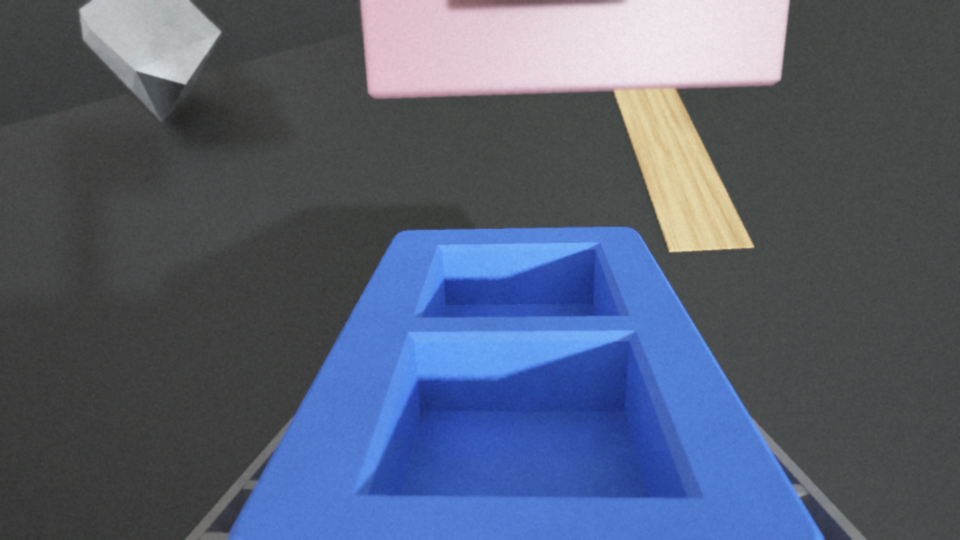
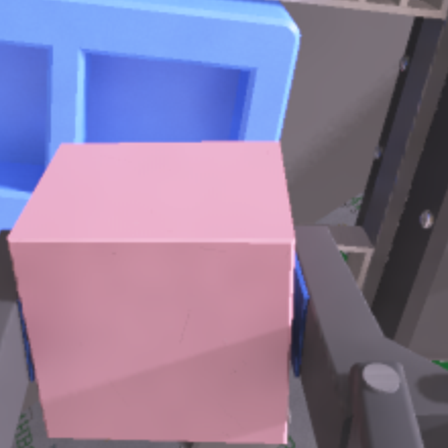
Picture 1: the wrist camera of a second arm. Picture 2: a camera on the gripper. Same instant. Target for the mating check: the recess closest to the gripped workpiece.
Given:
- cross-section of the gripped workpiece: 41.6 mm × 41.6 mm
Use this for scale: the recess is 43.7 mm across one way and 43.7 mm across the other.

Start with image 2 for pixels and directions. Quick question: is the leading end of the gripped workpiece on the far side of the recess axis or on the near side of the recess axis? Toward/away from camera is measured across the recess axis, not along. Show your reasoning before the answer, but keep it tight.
Image 2: leading end at [174, 233], recess at [160, 139]
Image 1: leading end at [538, 90], recess at [522, 396]
Let g be the gap along the axis, d the offset away from image 2's camera, and s the offset to the right in image 2
s ≈ 3.6 mm
In image 2 it looks 19.3 mm out along the axis: 0.42 g + 0.91 d - 0.02 s = 19.3
In image 1 it looks 39.6 mm out along the axis: 0.83 g - 0.06 d - 0.56 s = 39.6
Solving: g = 50.0 mm, d = -1.8 mm
So: Near side
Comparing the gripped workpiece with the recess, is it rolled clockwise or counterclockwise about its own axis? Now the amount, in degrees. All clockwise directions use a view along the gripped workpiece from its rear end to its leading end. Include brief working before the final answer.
Across its leading end, its midline runs from [77, 233] to [274, 233]
Matched to the recess, that would run from [76, 219] to [272, 247]
So it's rolled about 9° counterclockwise
So: Counterclockwise, 9°
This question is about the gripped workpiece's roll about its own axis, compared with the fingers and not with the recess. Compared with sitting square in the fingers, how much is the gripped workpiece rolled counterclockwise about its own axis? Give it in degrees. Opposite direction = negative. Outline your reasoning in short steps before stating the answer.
Across its leading end, its midline runs from [77, 233] to [274, 233]
Square in the fingers, that would run from [76, 229] to [274, 237]
So it's rolled about 3° counterclockwise
So: +3
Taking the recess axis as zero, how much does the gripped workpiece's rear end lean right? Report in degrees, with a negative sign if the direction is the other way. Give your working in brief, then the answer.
Leading end at [174, 233]
30 mm back along its center line: [159, 334]
If it were straight, that would be at [176, 336]
The difference has a component of 16.5 px left
At about 6.14 px/mm, that's 16.5 / 6.14 = 2.7 mm
Its rear end leans asin(2.7 / 30) = 5° that way, so its leading end points right
So: -5
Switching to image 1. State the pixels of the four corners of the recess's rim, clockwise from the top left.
[414, 335], [629, 334], [689, 490], [366, 487]
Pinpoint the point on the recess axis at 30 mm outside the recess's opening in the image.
[521, 227]
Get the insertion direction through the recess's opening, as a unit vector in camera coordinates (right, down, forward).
[0.03, 0.93, 0.38]
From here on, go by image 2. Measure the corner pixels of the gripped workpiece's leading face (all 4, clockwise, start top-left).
[64, 144], [276, 142], [272, 312], [88, 310]
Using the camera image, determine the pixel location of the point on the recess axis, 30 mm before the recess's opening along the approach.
[158, 193]
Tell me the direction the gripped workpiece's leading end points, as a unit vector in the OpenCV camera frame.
[0.07, -0.45, 0.89]
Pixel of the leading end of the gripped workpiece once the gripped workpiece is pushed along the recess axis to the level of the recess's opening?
[173, 132]
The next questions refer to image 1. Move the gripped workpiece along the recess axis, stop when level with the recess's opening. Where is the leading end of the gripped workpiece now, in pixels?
[537, 408]
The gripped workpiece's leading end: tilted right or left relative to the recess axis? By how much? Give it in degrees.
0°
